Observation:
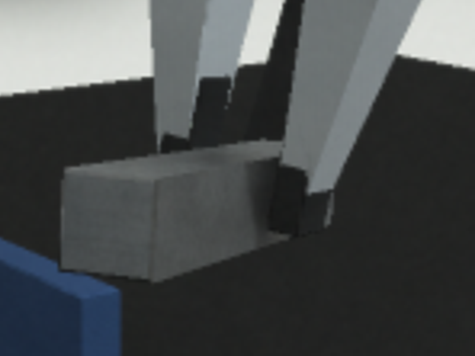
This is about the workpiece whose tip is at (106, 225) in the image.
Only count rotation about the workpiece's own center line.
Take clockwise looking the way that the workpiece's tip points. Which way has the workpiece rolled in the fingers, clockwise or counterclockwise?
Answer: clockwise
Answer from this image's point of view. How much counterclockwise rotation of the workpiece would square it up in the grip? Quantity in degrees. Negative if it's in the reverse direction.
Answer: -9
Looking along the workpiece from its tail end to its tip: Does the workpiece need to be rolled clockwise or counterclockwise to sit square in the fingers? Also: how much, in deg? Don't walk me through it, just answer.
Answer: 9° counterclockwise
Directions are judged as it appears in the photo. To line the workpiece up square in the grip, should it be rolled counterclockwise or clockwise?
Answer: clockwise
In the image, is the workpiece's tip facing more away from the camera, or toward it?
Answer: toward
